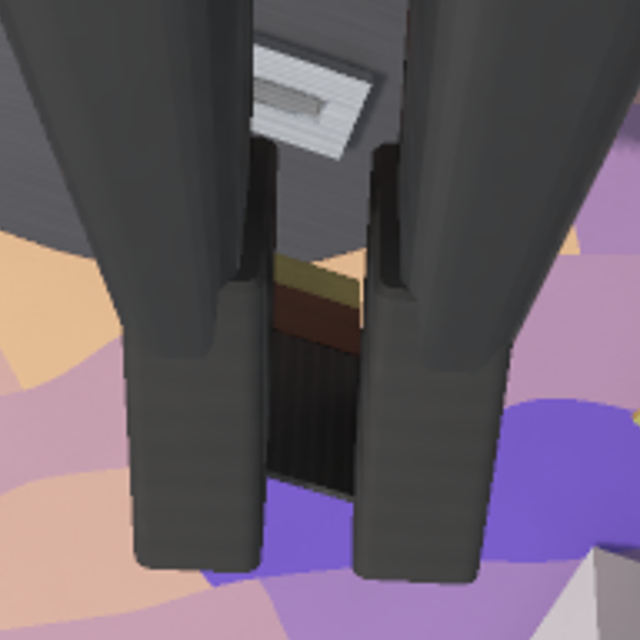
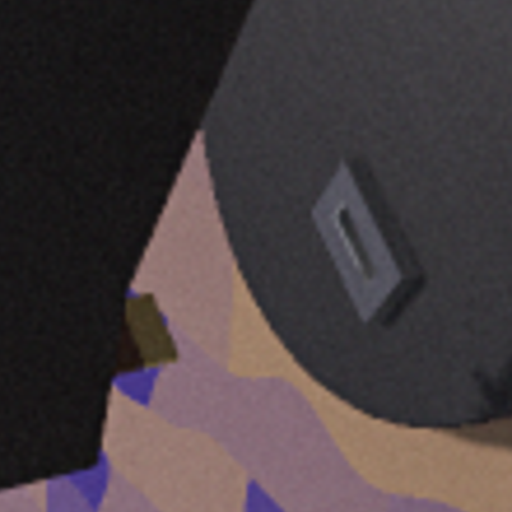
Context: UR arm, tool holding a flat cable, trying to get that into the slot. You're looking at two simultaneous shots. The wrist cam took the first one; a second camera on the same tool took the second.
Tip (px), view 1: [310, 269]
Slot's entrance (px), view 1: [273, 95]

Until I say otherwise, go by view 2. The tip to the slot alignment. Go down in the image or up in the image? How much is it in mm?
5.4 mm up

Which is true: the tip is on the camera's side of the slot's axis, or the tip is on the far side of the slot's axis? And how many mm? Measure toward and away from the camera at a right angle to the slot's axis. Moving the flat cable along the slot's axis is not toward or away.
2.4 mm to the camera's side
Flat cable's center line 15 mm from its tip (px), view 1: [305, 385]
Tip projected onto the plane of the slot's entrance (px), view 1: [330, 121]
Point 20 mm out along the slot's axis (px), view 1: [252, 207]

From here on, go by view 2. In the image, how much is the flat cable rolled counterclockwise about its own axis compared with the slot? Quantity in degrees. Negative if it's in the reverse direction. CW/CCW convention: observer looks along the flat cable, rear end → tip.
-1
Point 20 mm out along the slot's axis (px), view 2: [190, 271]
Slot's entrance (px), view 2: [354, 243]

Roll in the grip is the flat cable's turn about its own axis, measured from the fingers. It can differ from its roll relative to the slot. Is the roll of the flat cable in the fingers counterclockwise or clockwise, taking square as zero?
Clockwise
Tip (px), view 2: [164, 326]
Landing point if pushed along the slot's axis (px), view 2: [371, 290]

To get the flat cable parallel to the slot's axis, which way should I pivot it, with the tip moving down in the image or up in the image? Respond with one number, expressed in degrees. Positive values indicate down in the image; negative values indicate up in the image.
3
